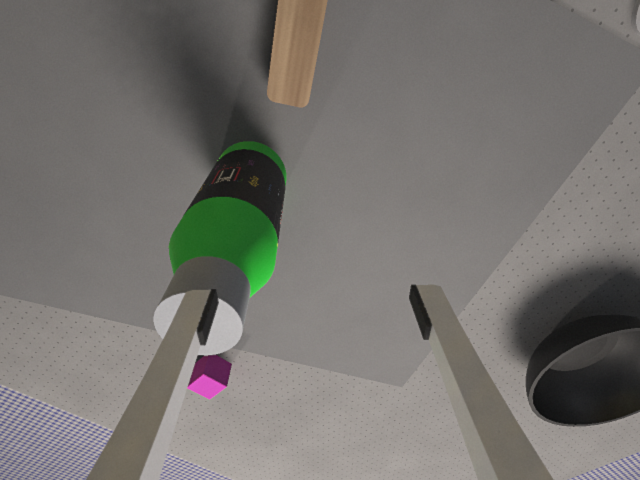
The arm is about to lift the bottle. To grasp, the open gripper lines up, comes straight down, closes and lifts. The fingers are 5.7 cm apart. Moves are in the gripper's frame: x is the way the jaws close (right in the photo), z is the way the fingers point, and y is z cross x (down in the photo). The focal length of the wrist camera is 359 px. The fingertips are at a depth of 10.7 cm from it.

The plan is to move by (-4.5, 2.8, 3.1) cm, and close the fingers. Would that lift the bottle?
No

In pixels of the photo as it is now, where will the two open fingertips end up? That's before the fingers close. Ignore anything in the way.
(133, 299) and (273, 296)
